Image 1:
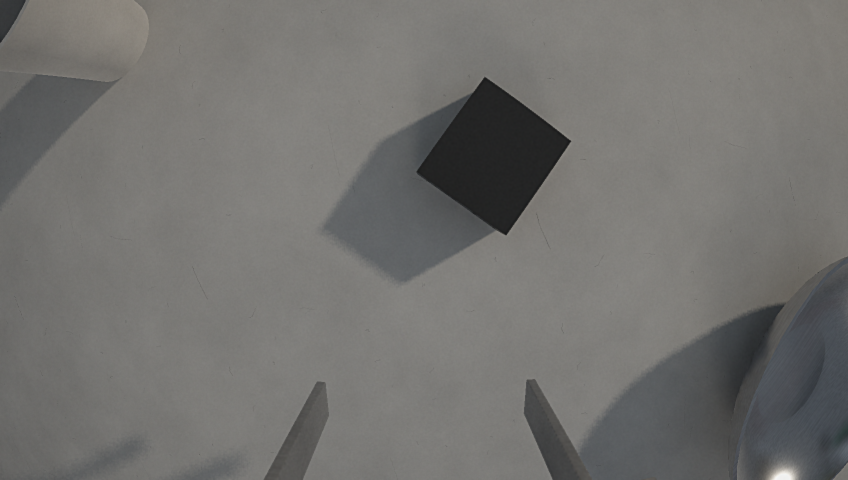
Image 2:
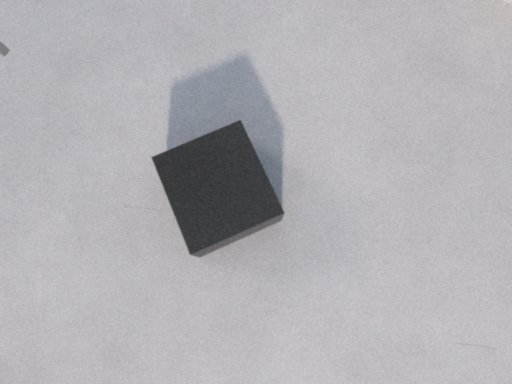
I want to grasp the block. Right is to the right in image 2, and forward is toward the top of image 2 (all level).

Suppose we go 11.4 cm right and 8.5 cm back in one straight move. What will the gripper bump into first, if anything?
Nothing
